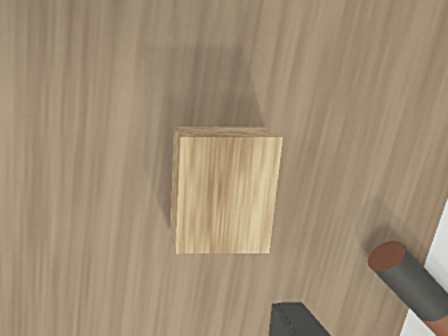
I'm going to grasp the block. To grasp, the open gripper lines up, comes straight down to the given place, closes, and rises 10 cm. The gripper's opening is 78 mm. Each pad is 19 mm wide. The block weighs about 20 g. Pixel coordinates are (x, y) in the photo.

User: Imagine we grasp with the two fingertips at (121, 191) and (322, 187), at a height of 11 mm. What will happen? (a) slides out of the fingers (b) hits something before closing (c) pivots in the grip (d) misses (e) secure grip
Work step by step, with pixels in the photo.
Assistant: Way in: clear.
The fingers overlap it by 10 mm from their tips.
Width at the pads: 35 mm
Once gripped, the pads press on it head-on.
Weight: about 20 g
Center of mass: (220, 189), 0 mm horizontally from the middle of where it's gripped
The pads can hold that.
Answer: e
